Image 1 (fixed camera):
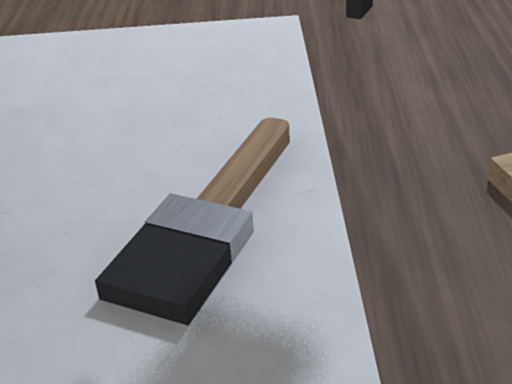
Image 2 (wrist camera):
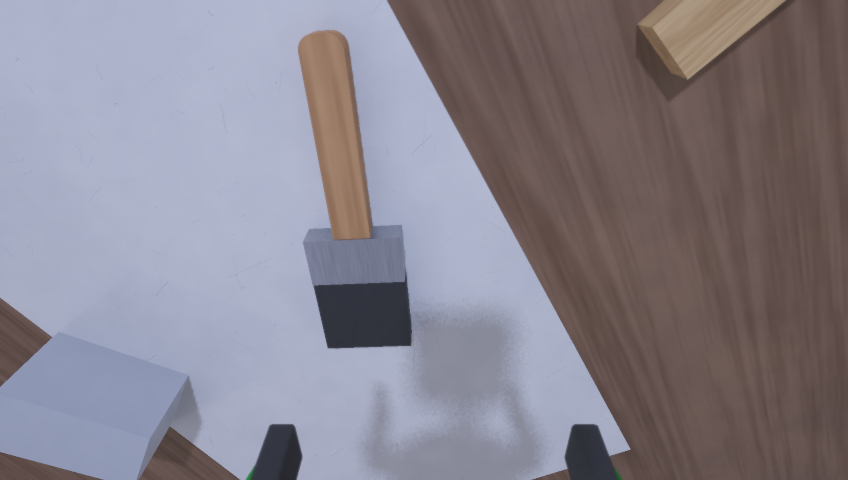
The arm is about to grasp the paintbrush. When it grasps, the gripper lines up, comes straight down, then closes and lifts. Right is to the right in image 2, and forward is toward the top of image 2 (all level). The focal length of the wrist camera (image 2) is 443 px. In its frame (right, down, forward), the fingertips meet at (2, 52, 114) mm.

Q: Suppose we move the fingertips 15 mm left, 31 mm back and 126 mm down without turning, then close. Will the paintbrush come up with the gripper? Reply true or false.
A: false
